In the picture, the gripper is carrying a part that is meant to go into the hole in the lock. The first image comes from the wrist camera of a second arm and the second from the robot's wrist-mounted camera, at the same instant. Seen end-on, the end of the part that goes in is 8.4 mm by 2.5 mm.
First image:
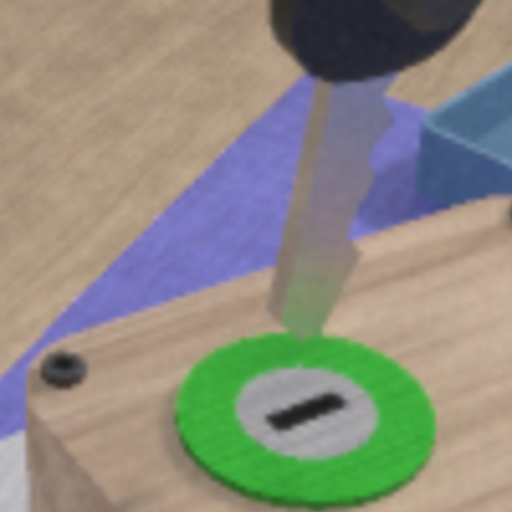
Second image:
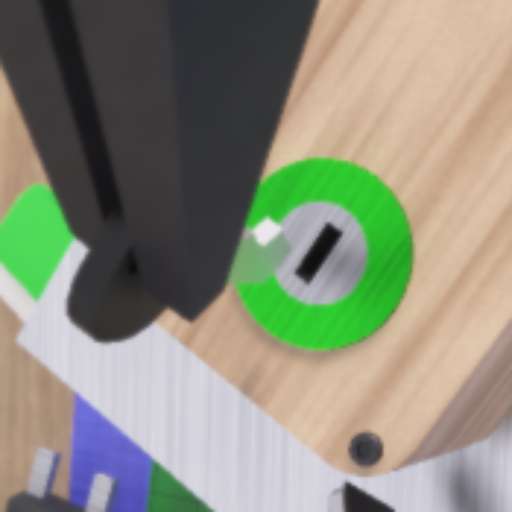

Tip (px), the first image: (303, 329)
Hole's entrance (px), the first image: (306, 411)
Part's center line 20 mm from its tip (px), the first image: (340, 168)
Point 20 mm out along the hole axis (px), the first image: (325, 252)
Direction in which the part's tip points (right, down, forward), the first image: [-0.17, 0.63, 0.76]
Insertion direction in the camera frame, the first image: [-0.09, 0.68, 0.72]
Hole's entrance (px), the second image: (318, 253)
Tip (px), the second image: (279, 251)
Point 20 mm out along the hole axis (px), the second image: (258, 246)
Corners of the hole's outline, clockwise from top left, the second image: (327, 221), (343, 233), (309, 285), (293, 273)
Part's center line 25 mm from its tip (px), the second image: (212, 249)
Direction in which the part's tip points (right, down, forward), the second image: [0.40, -0.22, 0.89]
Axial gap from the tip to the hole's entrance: 10 mm
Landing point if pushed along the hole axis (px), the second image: (309, 254)
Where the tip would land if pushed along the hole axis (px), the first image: (294, 409)
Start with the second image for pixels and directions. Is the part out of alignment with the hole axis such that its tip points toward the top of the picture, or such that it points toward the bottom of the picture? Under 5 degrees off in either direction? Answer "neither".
neither
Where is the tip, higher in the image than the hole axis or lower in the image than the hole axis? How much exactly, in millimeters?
0 mm
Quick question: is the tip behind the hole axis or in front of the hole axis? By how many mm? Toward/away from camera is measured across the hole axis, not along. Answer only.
1 mm behind
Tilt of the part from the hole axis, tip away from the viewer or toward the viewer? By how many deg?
6 degrees away
